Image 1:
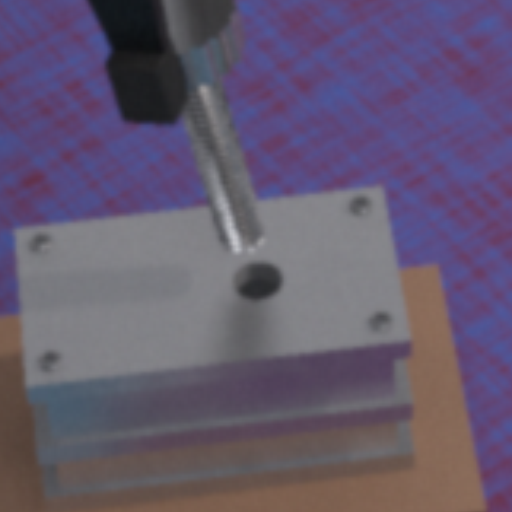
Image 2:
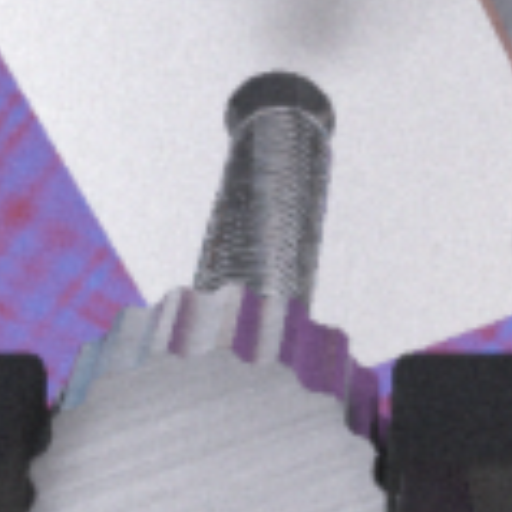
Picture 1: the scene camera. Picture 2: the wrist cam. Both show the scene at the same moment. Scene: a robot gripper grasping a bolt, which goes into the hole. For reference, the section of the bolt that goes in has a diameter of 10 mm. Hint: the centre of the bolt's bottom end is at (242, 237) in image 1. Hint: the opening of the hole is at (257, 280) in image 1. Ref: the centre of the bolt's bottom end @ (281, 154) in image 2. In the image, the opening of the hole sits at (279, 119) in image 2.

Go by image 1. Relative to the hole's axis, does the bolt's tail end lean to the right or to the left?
Left
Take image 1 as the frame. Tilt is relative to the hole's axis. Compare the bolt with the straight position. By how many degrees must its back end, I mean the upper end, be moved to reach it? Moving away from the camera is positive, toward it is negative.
-3°
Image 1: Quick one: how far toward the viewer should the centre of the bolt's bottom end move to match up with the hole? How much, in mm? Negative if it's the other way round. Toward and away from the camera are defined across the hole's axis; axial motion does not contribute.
2
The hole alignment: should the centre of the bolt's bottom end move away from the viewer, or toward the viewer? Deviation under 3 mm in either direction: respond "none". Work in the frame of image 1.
none
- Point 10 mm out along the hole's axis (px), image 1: (255, 249)
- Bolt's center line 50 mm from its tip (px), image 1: (192, 64)
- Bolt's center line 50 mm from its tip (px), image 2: (227, 413)
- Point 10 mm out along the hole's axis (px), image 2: (271, 172)
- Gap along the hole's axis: 12 mm
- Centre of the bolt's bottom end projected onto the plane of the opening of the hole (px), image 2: (290, 92)
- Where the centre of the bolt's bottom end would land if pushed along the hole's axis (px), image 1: (245, 274)
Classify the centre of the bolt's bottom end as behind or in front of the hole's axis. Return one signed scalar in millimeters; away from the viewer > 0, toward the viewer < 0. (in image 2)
-3
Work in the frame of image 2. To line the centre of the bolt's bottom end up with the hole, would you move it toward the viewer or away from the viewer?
Away
